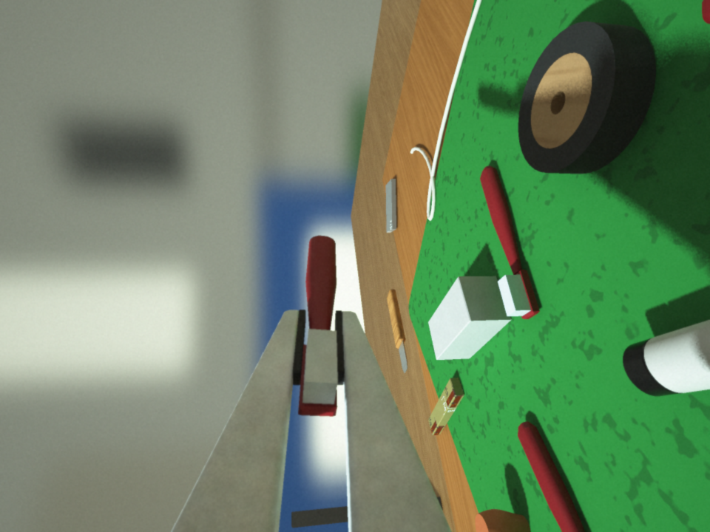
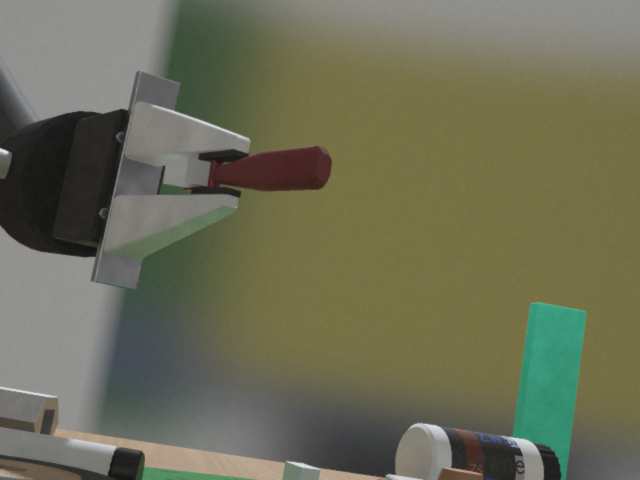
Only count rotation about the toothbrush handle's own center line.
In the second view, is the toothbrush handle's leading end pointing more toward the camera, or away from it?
Toward

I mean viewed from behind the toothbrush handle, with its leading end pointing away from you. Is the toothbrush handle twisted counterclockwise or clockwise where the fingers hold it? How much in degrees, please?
Clockwise, 4 degrees
